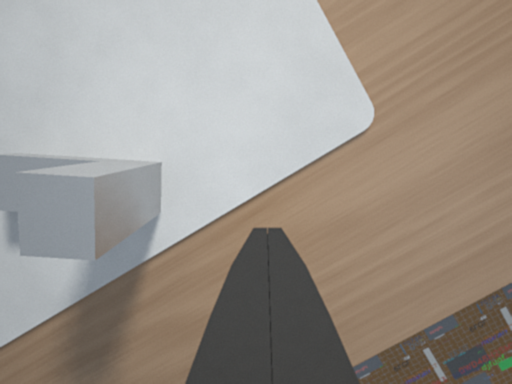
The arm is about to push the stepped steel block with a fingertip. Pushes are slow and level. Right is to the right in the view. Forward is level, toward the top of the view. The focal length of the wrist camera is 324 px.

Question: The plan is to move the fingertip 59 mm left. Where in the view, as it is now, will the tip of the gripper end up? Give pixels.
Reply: (102, 238)

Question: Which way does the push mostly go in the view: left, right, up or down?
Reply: left

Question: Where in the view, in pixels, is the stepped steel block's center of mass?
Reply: (89, 192)

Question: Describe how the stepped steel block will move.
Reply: It slides, and turns clockwise by about 15° (seen from above).

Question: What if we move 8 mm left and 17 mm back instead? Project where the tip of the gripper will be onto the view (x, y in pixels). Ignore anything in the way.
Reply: (245, 284)

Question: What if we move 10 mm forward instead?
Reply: (267, 210)

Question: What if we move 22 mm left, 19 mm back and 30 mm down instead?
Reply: (217, 259)

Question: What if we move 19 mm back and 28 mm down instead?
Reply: (265, 261)

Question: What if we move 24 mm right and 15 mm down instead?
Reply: (326, 228)

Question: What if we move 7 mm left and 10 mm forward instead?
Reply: (246, 212)

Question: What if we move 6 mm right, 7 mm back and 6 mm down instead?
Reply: (283, 251)
